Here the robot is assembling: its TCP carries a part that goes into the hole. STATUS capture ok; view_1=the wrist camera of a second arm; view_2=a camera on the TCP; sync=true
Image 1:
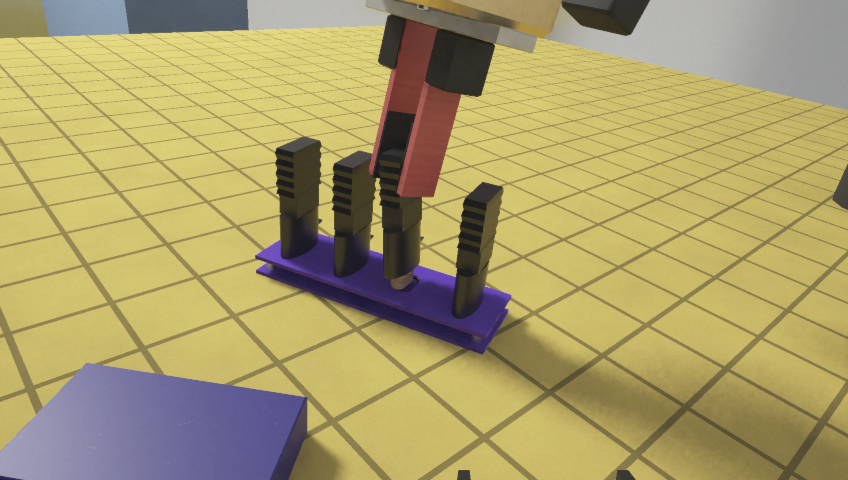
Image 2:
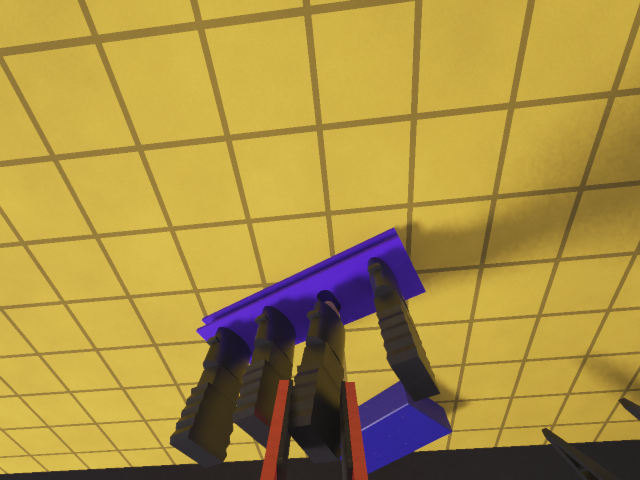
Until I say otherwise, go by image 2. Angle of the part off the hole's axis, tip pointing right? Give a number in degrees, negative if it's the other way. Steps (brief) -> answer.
Tip at (331, 310)
50 mm back along its center line: (318, 401)
If it were straight, that would be at (335, 402)
The difference has a component of 16.9 px left
At about 2.65 px/mm, that's 16.9 / 2.65 = 6.4 mm
Its back end leans asin(6.4 / 50) = 7° that way, so its tip points right
Answer: 7

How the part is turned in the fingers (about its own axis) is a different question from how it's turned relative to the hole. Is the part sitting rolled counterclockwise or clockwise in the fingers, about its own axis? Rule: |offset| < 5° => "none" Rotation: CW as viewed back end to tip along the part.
counterclockwise

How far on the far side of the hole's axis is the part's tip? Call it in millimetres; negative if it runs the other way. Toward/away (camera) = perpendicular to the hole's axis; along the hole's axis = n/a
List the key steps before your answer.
Image 2: tip at (331, 310), hole at (329, 301)
Image 1: tip at (402, 283), hole at (407, 283)
Let g be the gap along the axis, d the offset away from image 2's camera, and s the offset to the right in image 2
s ≈ 1.1 mm
In image 2 it looks 4.4 mm out along the axis: 0.65 g + 0.76 d = 4.4
In image 1 it looks -0.5 mm out along the axis: 0.84 g - 0.34 d - 0.41 s = -0.5
Solving: g = 1.7 mm, d = 4.3 mm
Answer: 4.3
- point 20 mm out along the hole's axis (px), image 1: (410, 247)
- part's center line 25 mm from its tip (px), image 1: (402, 235)
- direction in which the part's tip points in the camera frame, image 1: [-0.02, 0.93, 0.38]
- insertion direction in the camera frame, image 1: [-0.09, 0.88, 0.47]
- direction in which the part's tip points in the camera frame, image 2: [0.13, -0.46, 0.88]
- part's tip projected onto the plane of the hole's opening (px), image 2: (331, 308)
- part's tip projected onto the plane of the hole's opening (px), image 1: (401, 286)

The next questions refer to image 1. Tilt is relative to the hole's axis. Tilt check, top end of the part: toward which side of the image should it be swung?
Right

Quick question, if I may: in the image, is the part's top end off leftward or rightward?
It is off 4° leftward.
